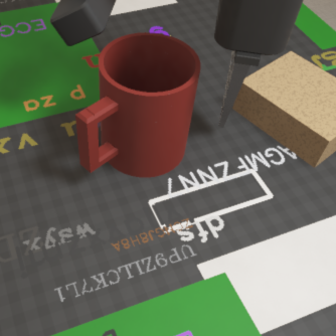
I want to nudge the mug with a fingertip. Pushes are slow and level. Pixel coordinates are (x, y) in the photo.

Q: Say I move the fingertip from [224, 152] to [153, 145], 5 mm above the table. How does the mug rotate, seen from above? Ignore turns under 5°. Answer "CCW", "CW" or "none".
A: none
